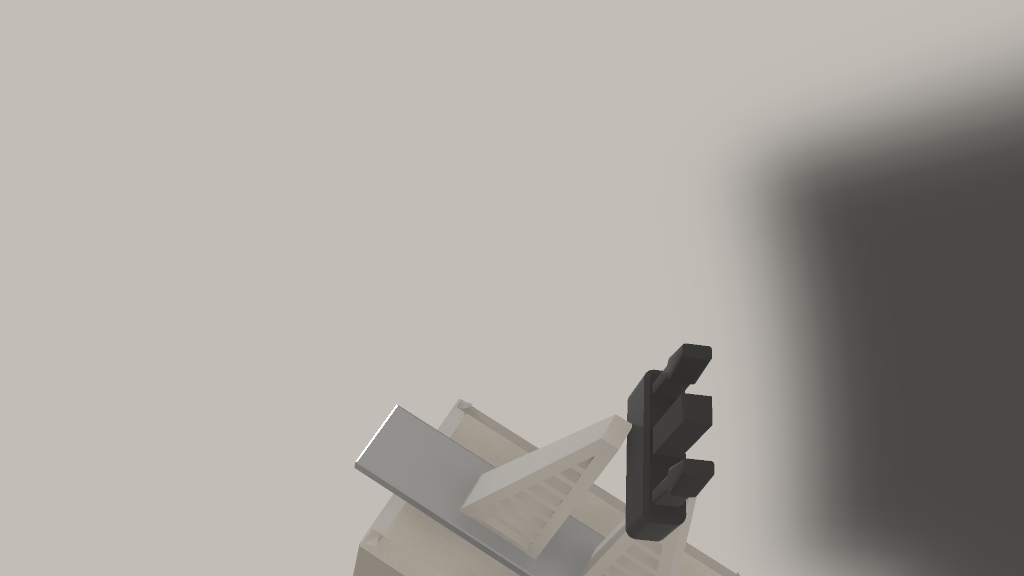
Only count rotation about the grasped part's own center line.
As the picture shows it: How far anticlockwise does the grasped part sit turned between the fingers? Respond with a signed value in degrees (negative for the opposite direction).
28
